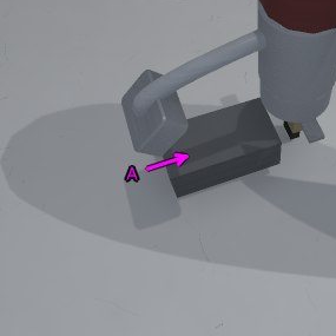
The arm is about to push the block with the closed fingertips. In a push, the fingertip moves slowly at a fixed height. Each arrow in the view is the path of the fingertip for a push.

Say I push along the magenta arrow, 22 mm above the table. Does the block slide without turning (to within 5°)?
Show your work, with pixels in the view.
The push goes from (147, 168) to (186, 156).
In the view, it goes mostly right.
The center of mass is at (219, 146).
The push's line passes through the center of mass.
Pushing right, through the center of mass, slides it with almost no turn.
Answer: Yes
